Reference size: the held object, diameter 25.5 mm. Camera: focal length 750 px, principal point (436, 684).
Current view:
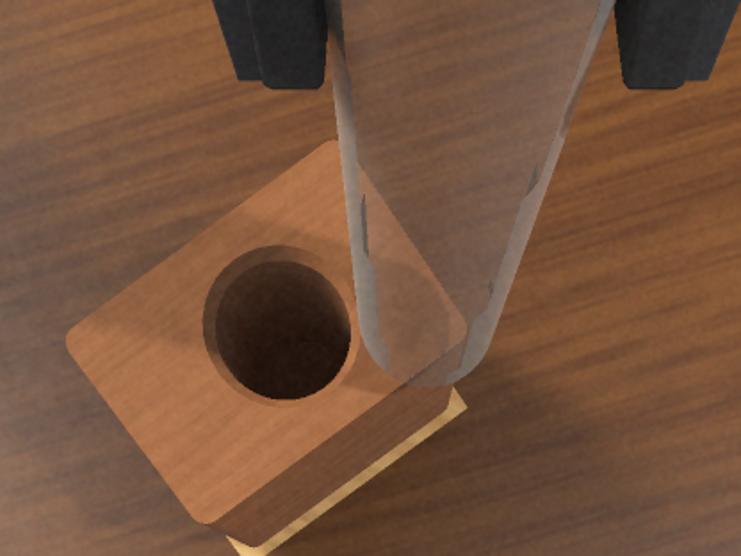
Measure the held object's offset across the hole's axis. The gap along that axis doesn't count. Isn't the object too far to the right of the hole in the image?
Yes

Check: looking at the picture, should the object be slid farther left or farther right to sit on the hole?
Farther left

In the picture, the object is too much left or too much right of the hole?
Too much right

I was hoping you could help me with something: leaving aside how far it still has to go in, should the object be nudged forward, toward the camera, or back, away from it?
back
